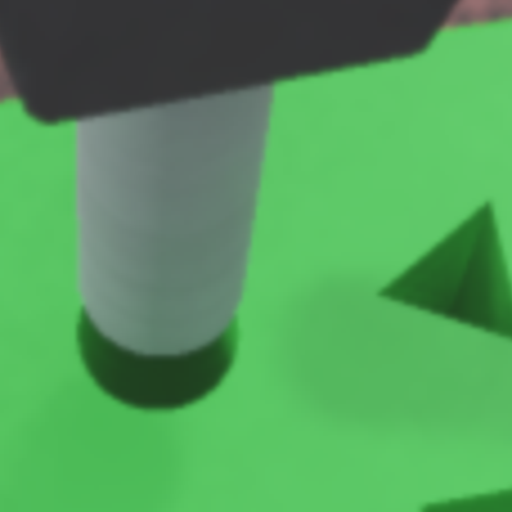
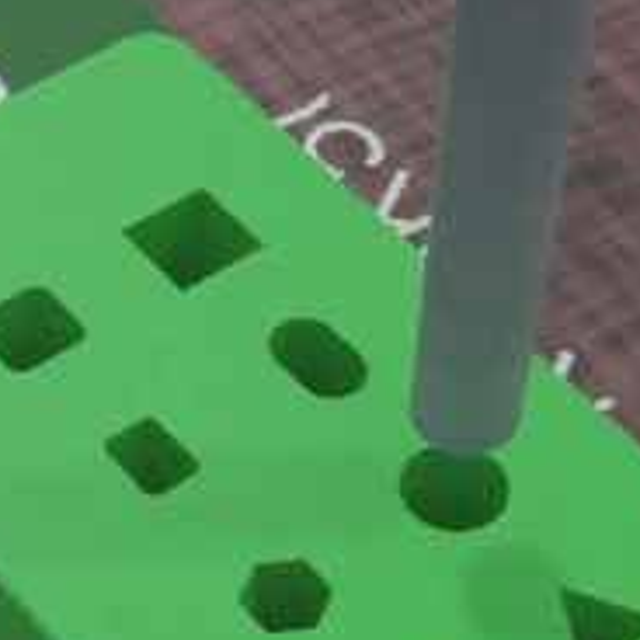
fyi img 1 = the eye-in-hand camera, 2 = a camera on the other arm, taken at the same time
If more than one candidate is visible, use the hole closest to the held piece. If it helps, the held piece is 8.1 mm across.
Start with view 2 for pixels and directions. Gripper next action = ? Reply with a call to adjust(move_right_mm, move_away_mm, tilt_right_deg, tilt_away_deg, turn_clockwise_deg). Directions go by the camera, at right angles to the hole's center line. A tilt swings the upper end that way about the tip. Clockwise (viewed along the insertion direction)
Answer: adjust(0.0, 0.0, 0, 0, 0)
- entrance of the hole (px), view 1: [158, 332]
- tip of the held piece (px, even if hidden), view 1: [161, 278]
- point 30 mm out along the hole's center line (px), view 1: [171, 108]
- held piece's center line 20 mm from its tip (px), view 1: [172, 122]
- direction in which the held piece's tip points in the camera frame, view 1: [-0.05, 0.43, 0.90]
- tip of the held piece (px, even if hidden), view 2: [464, 414]
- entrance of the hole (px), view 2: [454, 486]
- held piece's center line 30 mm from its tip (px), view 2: [510, 96]
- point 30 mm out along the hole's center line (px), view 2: [495, 197]
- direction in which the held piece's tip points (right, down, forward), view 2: [-0.03, 0.57, 0.82]
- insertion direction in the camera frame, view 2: [-0.03, 0.58, 0.82]
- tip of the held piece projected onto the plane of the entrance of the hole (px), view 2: [454, 487]
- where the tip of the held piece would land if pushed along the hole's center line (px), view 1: [158, 332]
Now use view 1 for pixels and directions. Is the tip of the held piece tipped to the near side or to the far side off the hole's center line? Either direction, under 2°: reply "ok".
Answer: ok
